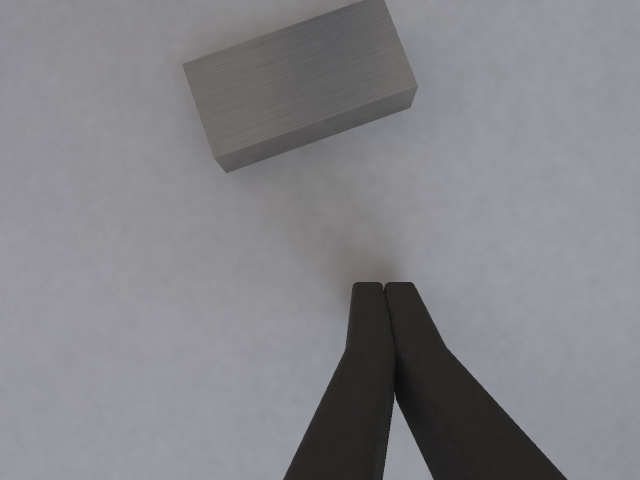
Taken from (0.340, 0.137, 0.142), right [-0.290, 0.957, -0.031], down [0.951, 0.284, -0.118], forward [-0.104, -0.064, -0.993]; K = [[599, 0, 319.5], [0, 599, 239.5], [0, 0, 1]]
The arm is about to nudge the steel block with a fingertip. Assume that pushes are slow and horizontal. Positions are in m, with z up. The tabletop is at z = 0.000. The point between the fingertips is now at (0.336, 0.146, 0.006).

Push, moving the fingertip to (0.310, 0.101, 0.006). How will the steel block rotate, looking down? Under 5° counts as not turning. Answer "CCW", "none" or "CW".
CW
